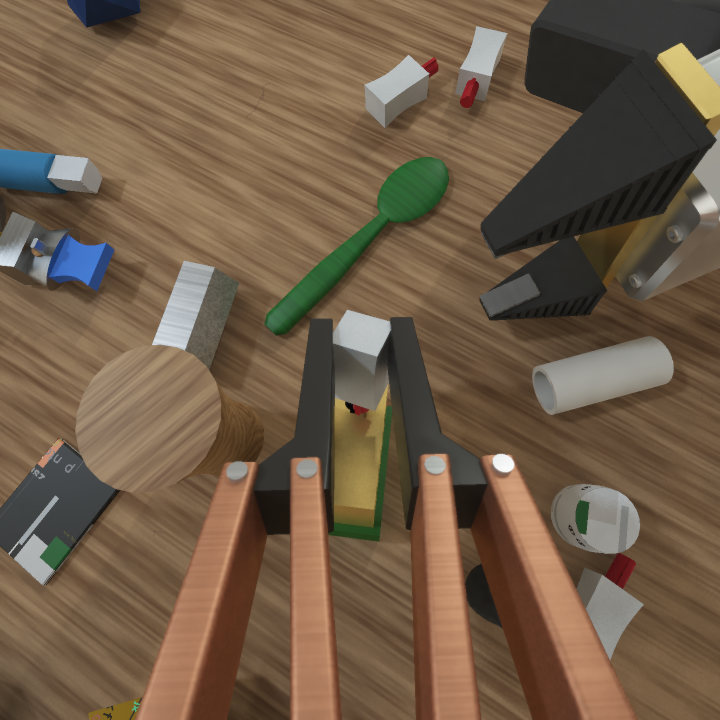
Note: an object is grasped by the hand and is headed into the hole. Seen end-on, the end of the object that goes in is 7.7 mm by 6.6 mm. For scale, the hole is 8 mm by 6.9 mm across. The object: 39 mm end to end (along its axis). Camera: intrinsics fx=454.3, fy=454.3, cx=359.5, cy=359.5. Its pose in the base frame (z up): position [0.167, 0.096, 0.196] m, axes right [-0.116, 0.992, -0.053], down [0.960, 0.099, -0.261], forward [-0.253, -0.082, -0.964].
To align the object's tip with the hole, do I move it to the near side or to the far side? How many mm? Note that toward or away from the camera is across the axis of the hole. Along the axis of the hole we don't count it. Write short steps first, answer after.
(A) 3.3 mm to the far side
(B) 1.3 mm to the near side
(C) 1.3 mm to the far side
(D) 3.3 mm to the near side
Tip at [361, 406], hole at [354, 402]
Gap along the axis ≈ 3.0 mm
Pushed straight in, it lands at [361, 410]
Its miss has a component of 7.6 px to the near side
Scale that way ≈ 2.32 px/mm
Offset = 7.6 / 2.32 = 3.3 mm
Answer: A
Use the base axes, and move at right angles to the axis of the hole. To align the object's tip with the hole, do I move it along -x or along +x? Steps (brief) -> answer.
Move right ≈ -2.9 mm, along [-0.15, 0.99, -0.05]
Move to the far side ≈ 3.3 mm, along [-0.93, -0.16, -0.34]
x: -2.9 × -0.15 + 3.3 × -0.93 = -2.6 mm
Answer: -x
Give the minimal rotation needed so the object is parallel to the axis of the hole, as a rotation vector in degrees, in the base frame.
[0, 6, 0]
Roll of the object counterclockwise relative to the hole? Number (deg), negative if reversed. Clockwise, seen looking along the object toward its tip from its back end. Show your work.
Across its tip, its midline runs from [353, 403] to [370, 409]
Matched to the hole, that would run from [353, 405] to [370, 407]
So it's rolled about 15° clockwise
Answer: -15
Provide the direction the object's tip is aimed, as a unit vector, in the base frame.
[0.44, 0.01, -0.90]
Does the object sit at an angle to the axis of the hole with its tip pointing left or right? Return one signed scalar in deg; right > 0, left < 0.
0
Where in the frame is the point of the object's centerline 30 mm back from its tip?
[361, 352]
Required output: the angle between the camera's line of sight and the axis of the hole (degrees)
30 degrees
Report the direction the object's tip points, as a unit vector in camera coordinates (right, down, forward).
[0.01, 0.65, 0.76]
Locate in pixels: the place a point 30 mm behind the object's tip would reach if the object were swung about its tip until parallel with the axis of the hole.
[361, 360]
